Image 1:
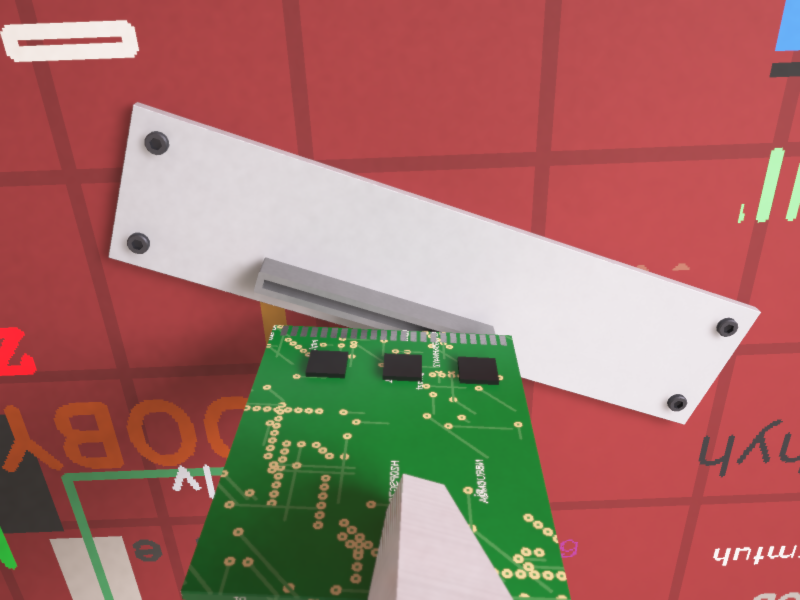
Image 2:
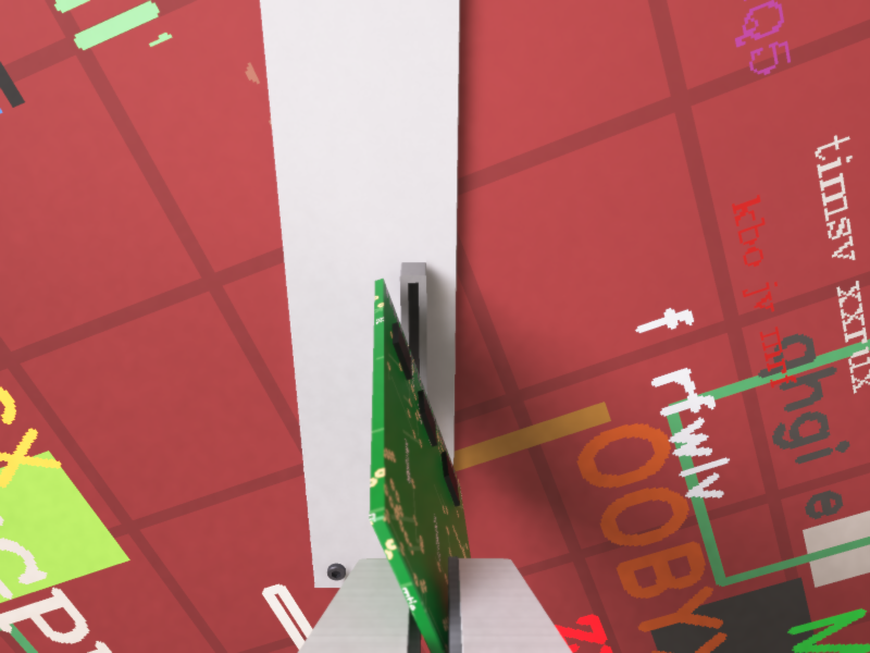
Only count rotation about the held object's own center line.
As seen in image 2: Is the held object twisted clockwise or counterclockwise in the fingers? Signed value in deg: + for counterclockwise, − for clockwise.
17
